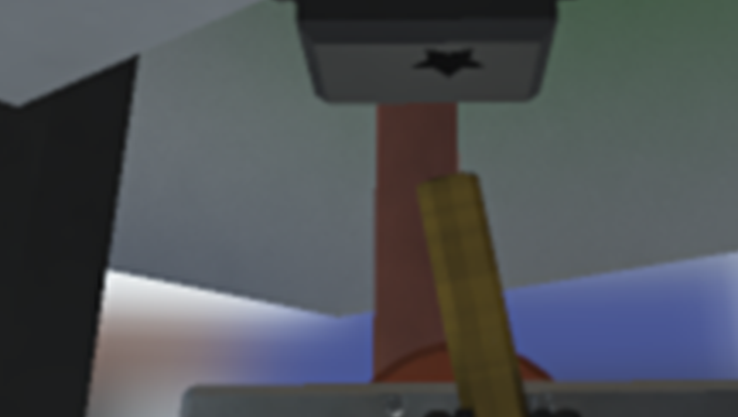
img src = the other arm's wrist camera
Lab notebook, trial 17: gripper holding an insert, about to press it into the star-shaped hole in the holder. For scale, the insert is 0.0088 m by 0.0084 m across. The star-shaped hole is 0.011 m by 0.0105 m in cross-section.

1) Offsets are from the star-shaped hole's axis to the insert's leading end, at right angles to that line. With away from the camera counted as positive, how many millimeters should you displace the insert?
-4 mm

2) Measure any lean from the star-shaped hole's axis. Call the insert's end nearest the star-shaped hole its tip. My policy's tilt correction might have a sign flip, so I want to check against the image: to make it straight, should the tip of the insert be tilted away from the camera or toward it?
The tip should be tilted away from the camera.

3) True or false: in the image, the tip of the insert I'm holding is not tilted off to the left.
False

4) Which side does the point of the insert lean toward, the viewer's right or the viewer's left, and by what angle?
The viewer's left, 10.9°

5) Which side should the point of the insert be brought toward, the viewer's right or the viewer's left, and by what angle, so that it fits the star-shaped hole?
The viewer's right, 10.9°
